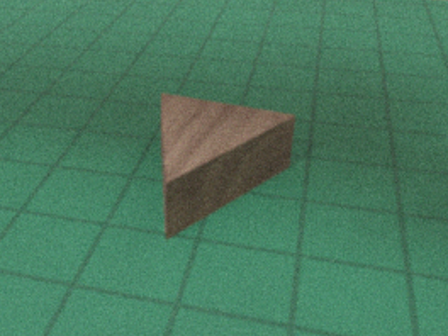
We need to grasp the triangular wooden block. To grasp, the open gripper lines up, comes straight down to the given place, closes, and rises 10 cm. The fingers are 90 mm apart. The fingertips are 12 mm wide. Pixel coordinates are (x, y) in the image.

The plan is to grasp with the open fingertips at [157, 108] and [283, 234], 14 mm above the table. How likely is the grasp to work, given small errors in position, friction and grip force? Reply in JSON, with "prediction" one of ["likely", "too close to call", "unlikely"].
{"prediction": "likely"}
